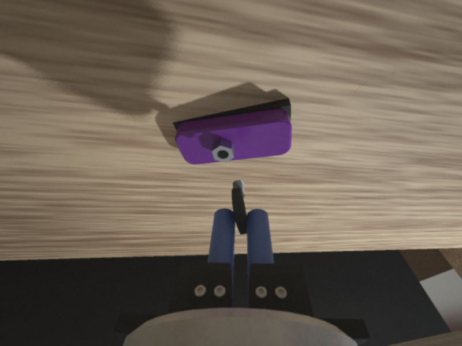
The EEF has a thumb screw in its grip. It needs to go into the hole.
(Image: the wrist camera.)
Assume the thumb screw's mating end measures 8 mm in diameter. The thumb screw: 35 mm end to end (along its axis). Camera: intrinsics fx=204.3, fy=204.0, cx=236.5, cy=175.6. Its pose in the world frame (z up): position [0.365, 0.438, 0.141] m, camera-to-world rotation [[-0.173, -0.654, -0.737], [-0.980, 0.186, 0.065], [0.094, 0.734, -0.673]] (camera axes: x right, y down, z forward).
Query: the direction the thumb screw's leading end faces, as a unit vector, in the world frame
[0.02, -0.03, -1.00]
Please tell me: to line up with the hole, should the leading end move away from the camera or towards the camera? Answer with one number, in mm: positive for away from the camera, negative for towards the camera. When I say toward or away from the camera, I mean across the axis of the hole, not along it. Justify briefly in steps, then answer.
Leading end at (237, 183), hole at (222, 154)
Gap along the axis ≈ 19.6 mm
Pushed straight in, it lands at (238, 163)
Its miss has a component of 8.2 px away from the camera
Scale that way ≈ 0.95 px/mm
Offset = 8.2 / 0.95 = 8.6 mm
=> -8.6
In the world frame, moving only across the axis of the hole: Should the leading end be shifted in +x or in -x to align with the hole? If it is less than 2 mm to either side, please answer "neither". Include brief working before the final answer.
Move right ≈ -12.1 mm, along [-0.24, -0.96, 0.11]
Move away from the camera ≈ -8.6 mm, along [-0.97, 0.24, -0.03]
x: -12.1 × -0.24 + -8.6 × -0.97 = 11.2 mm
=> +x
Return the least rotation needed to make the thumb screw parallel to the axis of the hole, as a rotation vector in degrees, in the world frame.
[-5, 1, 0]
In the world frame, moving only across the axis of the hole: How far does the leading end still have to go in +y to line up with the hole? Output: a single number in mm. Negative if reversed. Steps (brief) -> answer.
Move right ≈ -12.1 mm, along [-0.24, -0.96, 0.11]
Move away from the camera ≈ -8.6 mm, along [-0.97, 0.24, -0.03]
y: -12.1 × -0.96 + -8.6 × 0.24 = 9.6 mm
=> +9.6
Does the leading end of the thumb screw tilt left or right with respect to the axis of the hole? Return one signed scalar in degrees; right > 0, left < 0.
-5
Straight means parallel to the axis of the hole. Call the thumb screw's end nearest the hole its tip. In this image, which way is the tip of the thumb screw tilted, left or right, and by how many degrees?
Left, 5 degrees
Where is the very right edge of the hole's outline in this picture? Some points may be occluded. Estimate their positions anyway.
(228, 154)
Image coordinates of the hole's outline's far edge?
(222, 158)
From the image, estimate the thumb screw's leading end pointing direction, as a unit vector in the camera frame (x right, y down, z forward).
[-0.06, -0.75, 0.66]
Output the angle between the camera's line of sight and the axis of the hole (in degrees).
43
